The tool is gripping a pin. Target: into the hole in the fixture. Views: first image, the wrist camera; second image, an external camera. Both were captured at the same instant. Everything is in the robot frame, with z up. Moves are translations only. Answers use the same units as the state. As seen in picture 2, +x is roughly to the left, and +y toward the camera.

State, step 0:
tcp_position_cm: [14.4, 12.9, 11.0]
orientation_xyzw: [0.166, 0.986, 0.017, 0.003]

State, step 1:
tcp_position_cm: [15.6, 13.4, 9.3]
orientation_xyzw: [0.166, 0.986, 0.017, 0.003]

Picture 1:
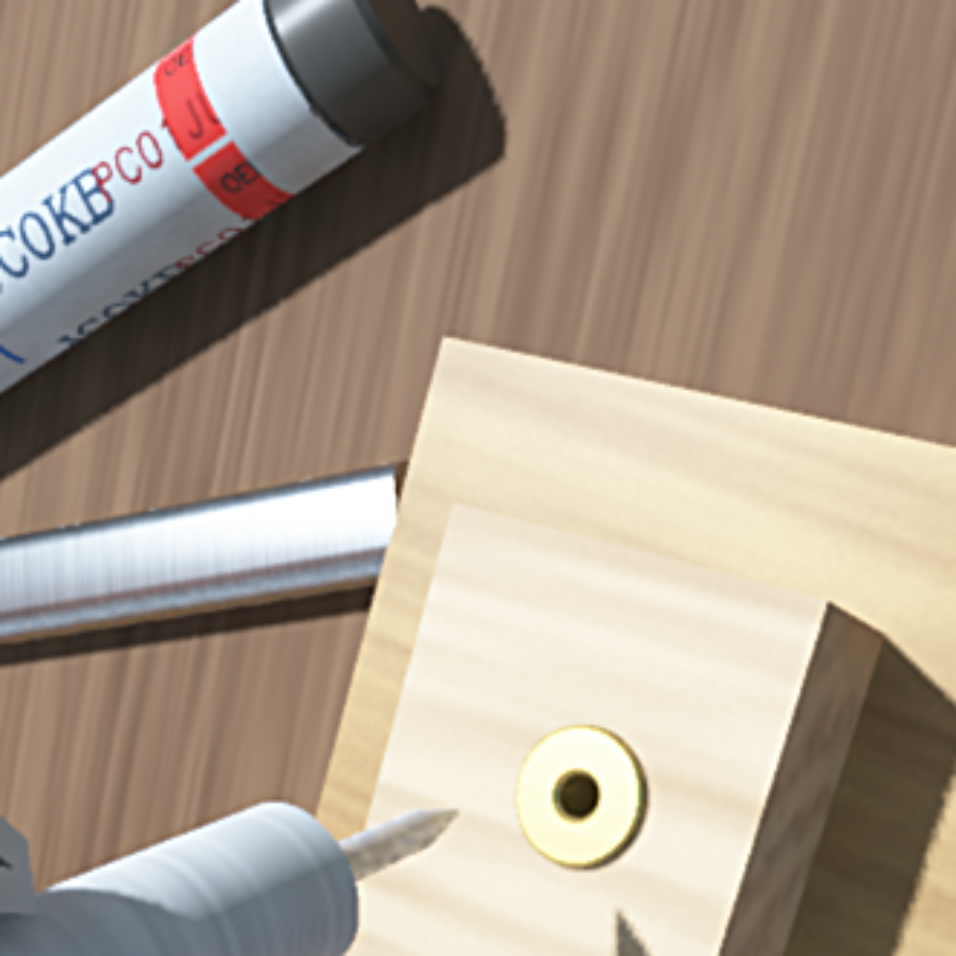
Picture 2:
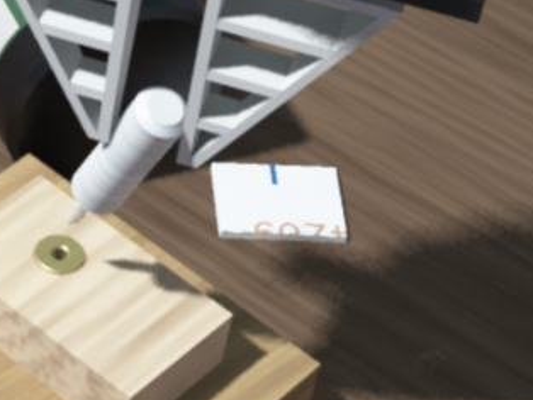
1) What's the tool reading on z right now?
9.3
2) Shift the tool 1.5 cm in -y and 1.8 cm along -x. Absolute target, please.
[13.8, 11.9, 9.3]
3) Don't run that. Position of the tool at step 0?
[14.4, 12.9, 11.0]
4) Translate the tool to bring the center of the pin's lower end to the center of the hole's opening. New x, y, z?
[15.6, 13.0, 7.9]
